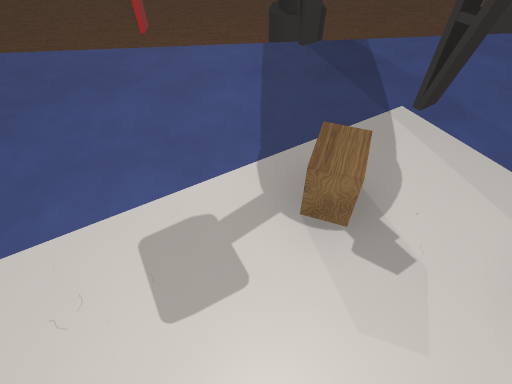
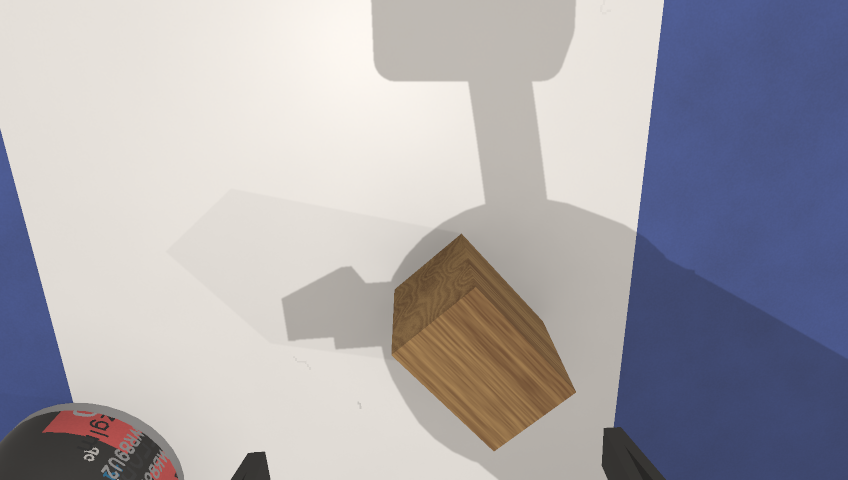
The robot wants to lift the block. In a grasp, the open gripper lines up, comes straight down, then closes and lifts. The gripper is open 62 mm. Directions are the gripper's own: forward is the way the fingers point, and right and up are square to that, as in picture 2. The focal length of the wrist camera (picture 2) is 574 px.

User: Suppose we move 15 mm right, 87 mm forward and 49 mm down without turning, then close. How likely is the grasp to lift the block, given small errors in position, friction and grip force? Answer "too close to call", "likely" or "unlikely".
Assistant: unlikely

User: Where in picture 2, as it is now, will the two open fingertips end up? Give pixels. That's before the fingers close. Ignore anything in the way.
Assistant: (386, 401) and (559, 389)
